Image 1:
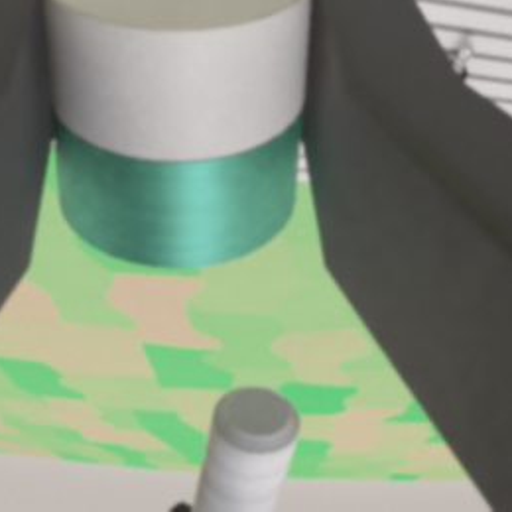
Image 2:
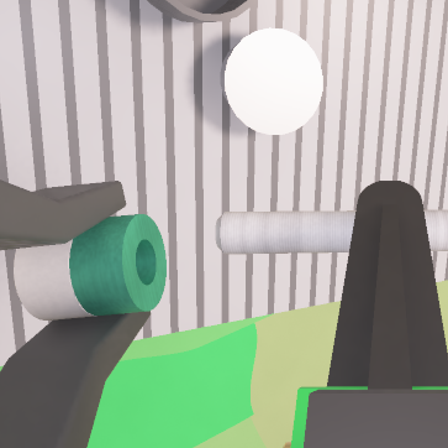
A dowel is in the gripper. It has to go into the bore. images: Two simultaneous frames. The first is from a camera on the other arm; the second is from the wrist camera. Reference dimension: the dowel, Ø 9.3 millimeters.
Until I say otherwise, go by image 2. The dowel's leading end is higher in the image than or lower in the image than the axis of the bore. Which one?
higher
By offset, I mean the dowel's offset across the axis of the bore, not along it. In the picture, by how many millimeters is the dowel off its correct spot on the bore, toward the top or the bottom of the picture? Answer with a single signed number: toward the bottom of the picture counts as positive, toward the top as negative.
-5.1 mm
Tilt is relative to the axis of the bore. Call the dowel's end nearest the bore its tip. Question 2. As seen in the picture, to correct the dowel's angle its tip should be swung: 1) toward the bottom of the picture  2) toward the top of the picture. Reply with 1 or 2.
1
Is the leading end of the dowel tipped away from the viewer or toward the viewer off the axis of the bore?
toward
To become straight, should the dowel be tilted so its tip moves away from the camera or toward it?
It should be tilted so its tip moves away from the camera.
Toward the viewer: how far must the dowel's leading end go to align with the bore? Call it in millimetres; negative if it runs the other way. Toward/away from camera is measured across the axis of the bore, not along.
-12.1
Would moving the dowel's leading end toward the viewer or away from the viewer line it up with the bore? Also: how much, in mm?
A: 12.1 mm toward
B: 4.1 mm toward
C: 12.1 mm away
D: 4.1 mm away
C
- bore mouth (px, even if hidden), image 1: (177, 191)
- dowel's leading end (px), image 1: (258, 411)
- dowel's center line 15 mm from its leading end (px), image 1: (238, 488)
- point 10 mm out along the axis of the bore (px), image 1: (177, 267)
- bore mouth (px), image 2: (146, 262)
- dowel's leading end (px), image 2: (218, 233)
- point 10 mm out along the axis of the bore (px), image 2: (187, 258)
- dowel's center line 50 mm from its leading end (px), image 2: (444, 230)
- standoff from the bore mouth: 21.7 mm
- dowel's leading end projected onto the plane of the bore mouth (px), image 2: (119, 242)
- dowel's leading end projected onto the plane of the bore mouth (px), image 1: (270, 256)
